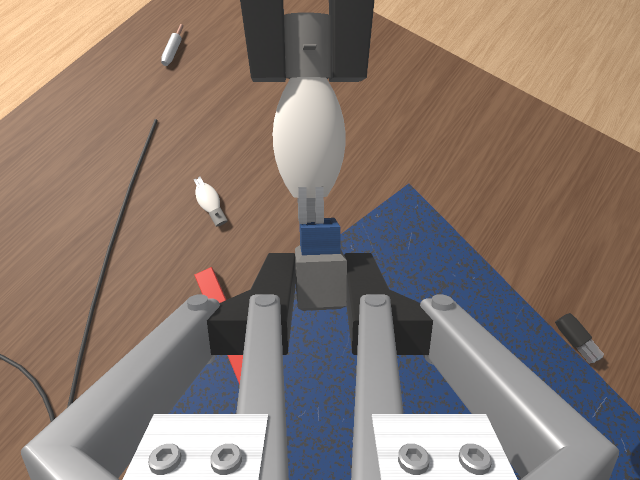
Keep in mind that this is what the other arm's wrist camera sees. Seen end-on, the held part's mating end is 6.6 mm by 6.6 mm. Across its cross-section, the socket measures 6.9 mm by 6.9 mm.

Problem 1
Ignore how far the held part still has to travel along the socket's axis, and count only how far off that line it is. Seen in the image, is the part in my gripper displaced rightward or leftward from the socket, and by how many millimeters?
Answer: Leftward, 2 mm
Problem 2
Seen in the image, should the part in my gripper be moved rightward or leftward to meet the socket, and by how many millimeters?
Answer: Rightward, 2 mm
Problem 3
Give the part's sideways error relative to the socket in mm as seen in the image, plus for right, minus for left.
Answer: -2 mm
